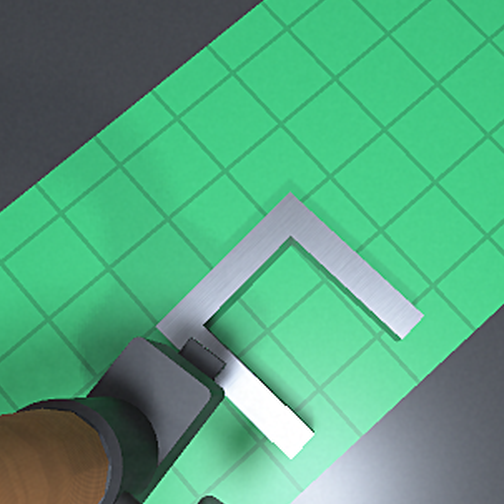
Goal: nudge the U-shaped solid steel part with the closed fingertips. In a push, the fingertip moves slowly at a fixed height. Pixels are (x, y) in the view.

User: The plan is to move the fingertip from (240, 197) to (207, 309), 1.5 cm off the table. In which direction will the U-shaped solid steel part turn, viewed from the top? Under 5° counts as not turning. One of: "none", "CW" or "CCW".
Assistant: CCW
